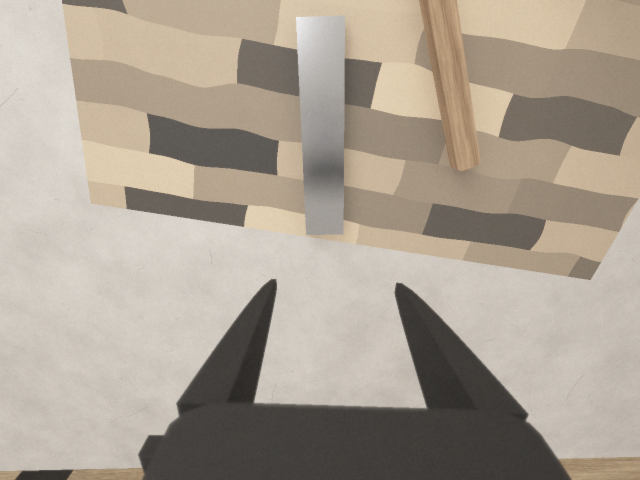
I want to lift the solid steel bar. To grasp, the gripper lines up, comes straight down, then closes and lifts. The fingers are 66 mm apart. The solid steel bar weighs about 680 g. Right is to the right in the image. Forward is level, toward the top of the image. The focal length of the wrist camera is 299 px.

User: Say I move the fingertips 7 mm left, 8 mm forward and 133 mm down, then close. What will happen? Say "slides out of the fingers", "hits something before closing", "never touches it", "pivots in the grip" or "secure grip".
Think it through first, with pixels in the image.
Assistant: Open fingertips: (288, 204) and (357, 206)
Their height above the table: 8 mm
Way in: clear.
The fingers overlap it by 6 mm from their tips.
Width at the pads: 36 mm
Once gripped, the pads press on it head-on.
Weight: about 680 g
Center of mass: (322, 139), 60 mm horizontally from the middle of where it's gripped
That's more twist than the pads can resist.
Answer: pivots in the grip
